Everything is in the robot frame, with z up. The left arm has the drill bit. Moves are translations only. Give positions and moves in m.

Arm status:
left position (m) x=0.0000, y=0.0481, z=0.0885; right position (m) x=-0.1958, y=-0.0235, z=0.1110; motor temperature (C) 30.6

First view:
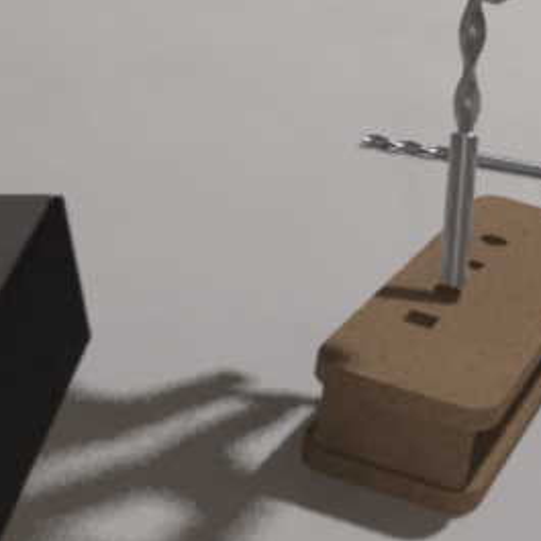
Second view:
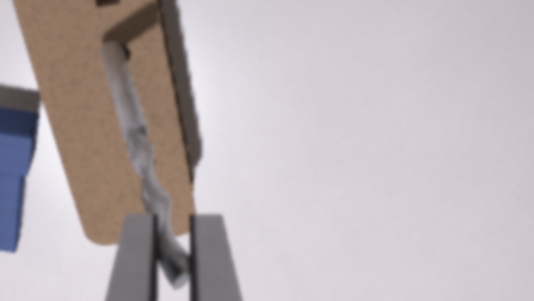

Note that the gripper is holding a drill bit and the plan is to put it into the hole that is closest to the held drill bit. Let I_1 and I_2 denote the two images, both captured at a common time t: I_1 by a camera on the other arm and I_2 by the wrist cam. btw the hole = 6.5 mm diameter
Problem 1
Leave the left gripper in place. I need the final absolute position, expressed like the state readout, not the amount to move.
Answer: x=0.0000, y=0.0481, z=0.0885
